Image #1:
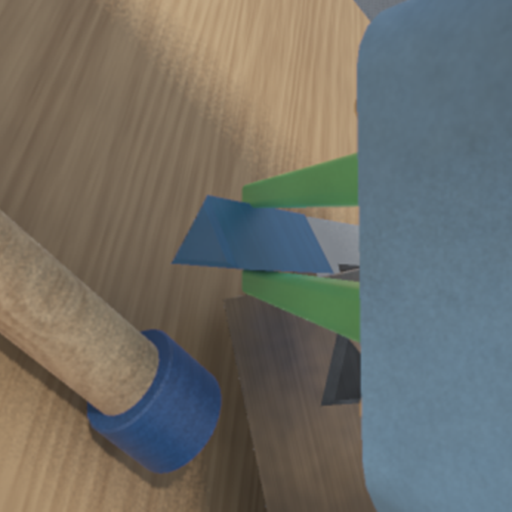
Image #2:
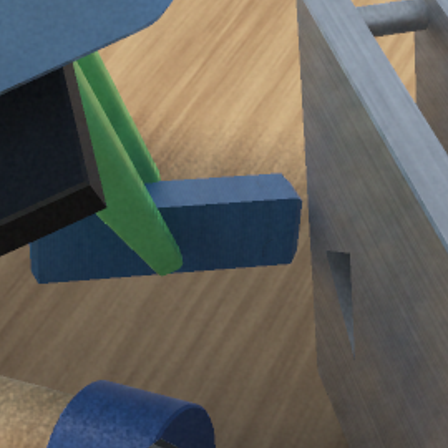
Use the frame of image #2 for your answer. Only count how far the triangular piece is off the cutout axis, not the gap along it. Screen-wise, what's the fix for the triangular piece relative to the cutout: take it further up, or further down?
Take it further down on the screen.
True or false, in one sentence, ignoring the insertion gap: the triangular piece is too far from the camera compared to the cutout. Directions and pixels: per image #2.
True, it is too far from the camera.
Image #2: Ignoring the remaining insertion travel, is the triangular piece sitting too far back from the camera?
Yes.
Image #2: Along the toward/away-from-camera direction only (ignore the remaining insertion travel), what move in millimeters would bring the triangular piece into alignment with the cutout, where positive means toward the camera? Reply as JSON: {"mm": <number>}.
{"mm": 26.4}
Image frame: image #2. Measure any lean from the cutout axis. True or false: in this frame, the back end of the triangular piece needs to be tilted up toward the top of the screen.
False
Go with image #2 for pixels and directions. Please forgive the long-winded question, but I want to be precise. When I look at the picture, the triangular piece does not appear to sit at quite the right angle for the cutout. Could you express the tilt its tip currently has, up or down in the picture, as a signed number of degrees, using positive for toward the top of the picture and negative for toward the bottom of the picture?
-6°
